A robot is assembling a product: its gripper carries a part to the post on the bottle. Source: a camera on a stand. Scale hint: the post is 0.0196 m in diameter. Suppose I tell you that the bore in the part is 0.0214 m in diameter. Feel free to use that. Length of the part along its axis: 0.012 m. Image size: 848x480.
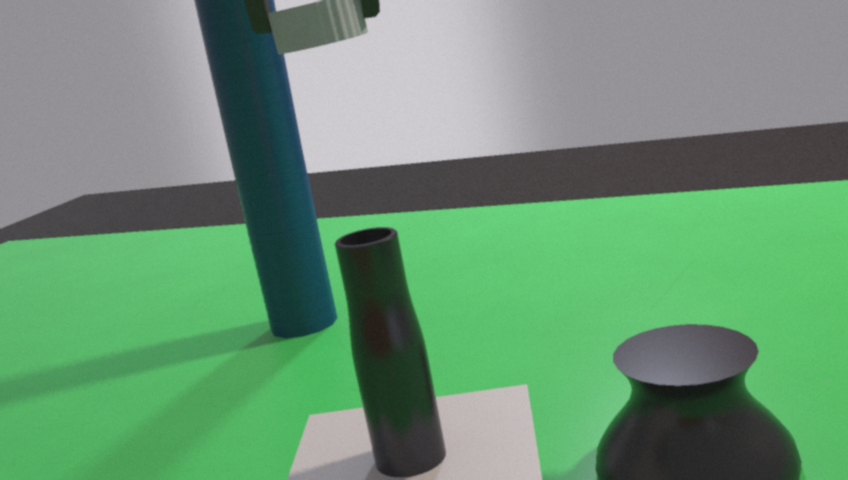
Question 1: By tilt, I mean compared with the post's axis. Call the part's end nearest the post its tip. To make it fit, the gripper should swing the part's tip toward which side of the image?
Left
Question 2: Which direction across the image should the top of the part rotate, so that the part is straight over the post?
Right
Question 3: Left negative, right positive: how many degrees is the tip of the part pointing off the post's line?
2.8°
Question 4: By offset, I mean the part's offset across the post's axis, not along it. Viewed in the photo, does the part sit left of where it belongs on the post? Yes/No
Yes
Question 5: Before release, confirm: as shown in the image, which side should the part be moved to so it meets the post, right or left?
Right
